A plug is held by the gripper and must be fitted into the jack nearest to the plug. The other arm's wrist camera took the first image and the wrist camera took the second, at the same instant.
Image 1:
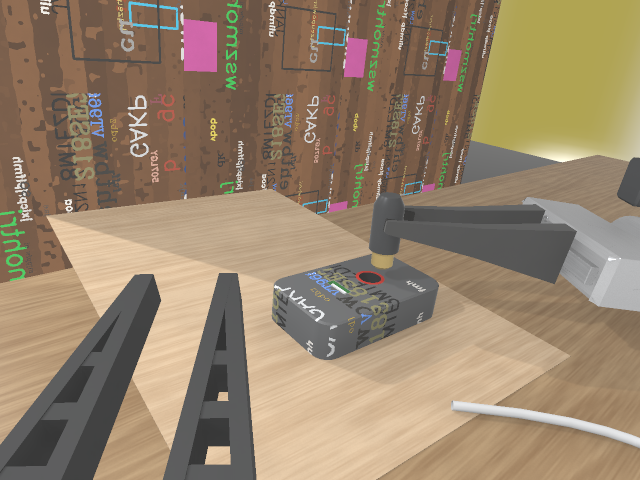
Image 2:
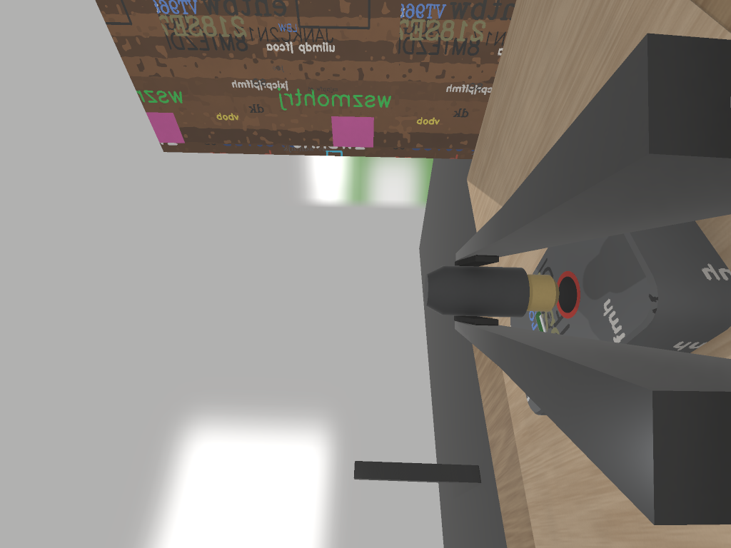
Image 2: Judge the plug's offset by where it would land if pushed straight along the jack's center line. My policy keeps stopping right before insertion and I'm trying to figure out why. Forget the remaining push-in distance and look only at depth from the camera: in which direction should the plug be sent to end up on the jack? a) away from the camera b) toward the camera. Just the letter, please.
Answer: a
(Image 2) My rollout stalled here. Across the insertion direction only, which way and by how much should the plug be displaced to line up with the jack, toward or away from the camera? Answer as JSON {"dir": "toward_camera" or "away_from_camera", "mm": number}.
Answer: {"dir": "away_from_camera", "mm": 7.1}
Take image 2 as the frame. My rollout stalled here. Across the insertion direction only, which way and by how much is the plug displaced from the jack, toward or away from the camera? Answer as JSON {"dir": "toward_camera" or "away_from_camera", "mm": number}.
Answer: {"dir": "toward_camera", "mm": 7.1}
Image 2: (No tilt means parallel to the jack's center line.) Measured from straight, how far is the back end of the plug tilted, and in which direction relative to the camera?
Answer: 2°, away from the camera
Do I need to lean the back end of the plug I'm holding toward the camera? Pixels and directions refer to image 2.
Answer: Yes.
